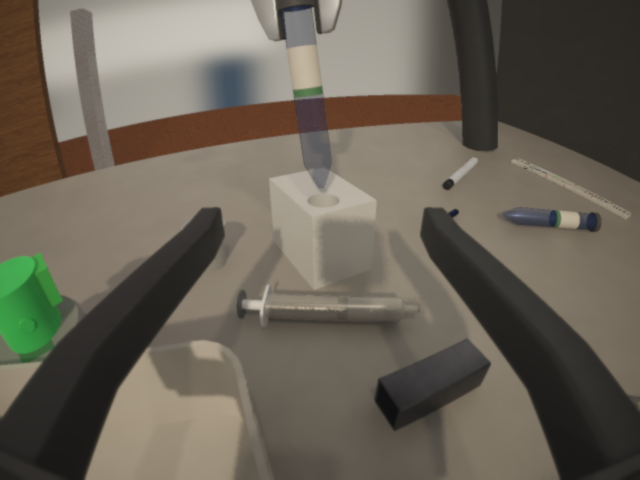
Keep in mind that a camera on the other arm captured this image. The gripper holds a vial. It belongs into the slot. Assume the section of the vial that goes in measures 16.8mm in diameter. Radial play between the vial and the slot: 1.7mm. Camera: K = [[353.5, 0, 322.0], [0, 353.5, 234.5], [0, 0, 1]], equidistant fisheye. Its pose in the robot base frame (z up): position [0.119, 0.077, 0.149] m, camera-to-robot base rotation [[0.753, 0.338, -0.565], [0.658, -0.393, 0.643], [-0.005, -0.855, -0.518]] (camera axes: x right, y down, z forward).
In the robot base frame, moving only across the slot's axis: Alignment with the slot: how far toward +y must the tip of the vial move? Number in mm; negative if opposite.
+1.4
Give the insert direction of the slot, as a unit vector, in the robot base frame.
[0.00, 0.00, -1.00]
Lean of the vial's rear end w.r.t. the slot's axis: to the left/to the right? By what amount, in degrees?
7.0° left
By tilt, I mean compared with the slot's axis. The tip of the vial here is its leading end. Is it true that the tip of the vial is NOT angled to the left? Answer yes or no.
yes
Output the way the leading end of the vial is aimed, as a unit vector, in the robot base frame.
[0.14, 0.03, -0.99]
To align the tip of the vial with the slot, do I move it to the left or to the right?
right
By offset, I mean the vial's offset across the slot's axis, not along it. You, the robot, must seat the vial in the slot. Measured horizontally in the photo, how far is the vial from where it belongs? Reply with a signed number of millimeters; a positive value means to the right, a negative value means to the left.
-1.3 mm
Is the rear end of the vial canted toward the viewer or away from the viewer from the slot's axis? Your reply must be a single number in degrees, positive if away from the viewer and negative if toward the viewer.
+4.1
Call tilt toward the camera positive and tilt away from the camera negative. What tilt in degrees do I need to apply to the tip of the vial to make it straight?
-4.1°
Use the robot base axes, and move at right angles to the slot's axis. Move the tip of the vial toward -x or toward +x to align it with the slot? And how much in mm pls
0.5 mm +x
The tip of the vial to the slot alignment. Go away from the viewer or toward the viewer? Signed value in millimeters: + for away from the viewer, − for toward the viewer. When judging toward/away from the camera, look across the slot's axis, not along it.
+0.7
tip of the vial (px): (321, 187)
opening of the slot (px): (323, 200)
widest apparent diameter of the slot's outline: 32 px
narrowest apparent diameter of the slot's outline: 14 px
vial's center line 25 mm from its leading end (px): (315, 147)
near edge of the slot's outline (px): (323, 207)
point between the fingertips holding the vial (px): (301, 36)
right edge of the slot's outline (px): (339, 200)
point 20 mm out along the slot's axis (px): (323, 170)
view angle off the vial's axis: 70.8°
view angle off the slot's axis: 64.4°
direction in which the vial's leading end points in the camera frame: [0.13, 0.88, 0.45]
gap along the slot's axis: 9.1 mm
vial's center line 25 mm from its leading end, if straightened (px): (321, 148)
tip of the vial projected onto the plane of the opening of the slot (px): (321, 200)
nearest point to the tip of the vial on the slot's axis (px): (323, 186)
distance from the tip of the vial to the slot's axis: 1.5 mm
